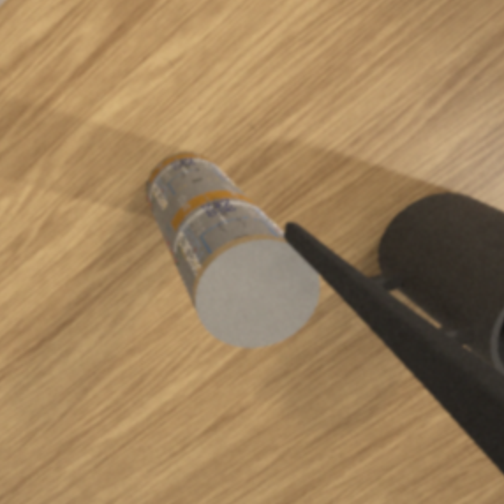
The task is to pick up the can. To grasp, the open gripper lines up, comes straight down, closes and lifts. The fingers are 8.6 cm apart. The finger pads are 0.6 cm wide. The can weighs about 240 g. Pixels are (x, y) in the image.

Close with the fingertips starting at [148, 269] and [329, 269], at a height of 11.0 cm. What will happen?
It's held firmly, and lifts cleanly.
